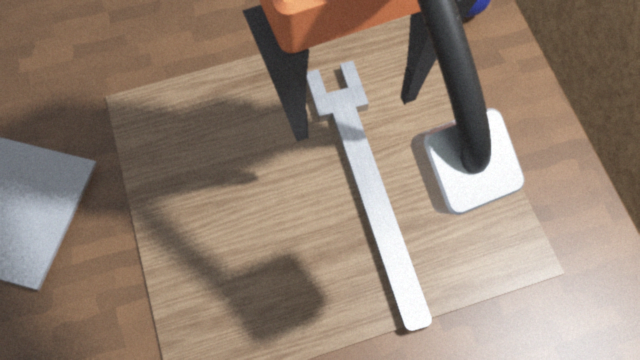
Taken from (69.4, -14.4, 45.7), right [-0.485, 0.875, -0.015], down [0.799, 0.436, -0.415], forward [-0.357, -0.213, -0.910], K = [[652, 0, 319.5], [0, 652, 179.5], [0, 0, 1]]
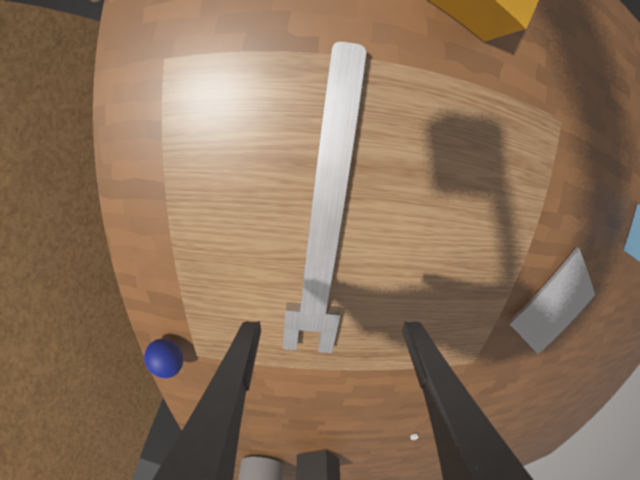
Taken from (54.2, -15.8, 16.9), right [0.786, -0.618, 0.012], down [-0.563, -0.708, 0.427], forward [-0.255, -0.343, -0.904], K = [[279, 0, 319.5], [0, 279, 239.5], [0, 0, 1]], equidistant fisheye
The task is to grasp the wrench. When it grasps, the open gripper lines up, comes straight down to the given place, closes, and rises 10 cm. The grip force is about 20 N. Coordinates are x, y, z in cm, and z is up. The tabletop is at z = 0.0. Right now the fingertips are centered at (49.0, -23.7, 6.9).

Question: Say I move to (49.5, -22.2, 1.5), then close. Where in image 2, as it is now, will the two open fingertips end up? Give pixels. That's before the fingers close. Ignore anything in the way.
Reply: (264, 248) and (375, 250)

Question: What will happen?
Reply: The fingers miss it, and close on air.

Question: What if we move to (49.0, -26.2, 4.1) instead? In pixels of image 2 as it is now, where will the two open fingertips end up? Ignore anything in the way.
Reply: (297, 318) and (409, 317)

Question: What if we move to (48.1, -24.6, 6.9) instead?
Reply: (262, 343) and (397, 343)

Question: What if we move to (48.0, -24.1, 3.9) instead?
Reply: (262, 303) and (379, 304)

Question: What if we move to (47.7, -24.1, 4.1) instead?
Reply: (259, 306) and (376, 308)

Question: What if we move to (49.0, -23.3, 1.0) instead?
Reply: (272, 261) and (377, 262)

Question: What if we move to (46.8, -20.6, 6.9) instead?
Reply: (187, 305) and (330, 312)

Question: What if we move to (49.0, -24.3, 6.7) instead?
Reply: (270, 330) and (407, 329)

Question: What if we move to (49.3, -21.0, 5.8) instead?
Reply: (230, 273) and (376, 276)
